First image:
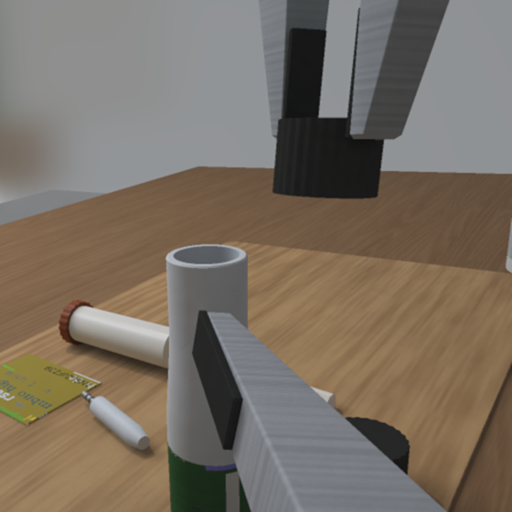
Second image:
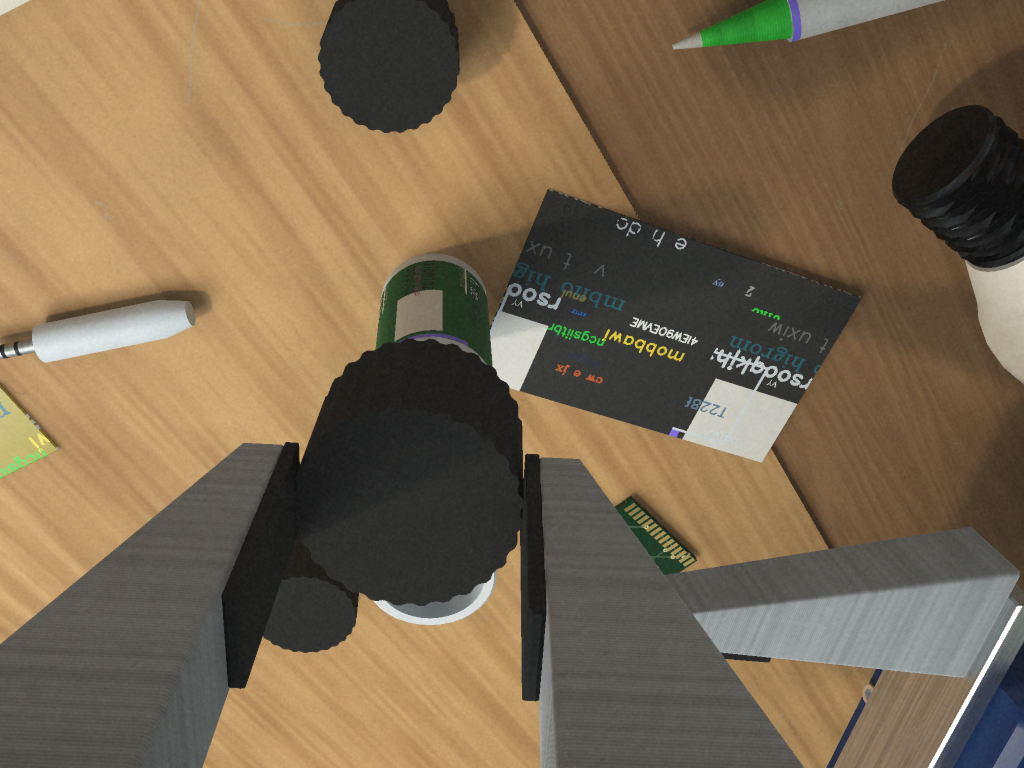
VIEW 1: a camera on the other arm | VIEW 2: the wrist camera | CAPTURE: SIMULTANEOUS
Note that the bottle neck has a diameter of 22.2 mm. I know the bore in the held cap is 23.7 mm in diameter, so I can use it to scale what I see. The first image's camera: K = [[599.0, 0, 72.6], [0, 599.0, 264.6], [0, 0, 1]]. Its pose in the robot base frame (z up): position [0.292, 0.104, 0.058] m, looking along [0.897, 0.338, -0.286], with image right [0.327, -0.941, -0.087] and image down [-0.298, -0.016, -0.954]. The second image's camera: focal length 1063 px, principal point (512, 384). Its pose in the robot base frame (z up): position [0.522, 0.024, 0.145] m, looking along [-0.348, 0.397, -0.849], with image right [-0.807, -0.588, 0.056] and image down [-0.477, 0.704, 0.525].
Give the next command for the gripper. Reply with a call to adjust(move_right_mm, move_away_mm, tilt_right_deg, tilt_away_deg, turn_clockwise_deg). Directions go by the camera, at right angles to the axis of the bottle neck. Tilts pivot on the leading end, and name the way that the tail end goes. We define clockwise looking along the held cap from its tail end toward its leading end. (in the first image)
adjust(-31.6, -20.9, -4, -7, 0)
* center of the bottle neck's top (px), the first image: (206, 254)
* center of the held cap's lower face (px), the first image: (323, 194)
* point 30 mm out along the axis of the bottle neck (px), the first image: (203, 145)
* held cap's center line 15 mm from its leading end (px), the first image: (328, 141)
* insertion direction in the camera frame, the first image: [0.09, 0.95, 0.29]
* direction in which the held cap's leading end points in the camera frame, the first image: [-0.01, 0.98, 0.20]
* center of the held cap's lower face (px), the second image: (421, 431)
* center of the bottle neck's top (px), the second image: (430, 578)
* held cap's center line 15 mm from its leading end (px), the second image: (412, 486)
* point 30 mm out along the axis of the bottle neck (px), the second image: (428, 720)
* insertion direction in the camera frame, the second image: [-0.06, -0.53, 0.85]
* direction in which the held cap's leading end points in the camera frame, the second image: [0.00, -0.42, 0.91]
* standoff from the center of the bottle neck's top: 12.0 mm
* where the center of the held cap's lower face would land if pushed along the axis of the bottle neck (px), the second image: (422, 386)
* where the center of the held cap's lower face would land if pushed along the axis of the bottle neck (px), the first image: (322, 234)
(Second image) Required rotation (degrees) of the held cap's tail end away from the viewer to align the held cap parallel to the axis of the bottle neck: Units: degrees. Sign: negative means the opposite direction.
7
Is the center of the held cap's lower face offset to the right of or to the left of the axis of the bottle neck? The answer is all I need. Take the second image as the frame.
left
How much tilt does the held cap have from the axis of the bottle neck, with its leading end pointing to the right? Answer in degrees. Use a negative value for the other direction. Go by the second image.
4
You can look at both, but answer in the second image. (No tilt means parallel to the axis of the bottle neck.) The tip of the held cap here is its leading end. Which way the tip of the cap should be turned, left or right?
It should be turned to the left.
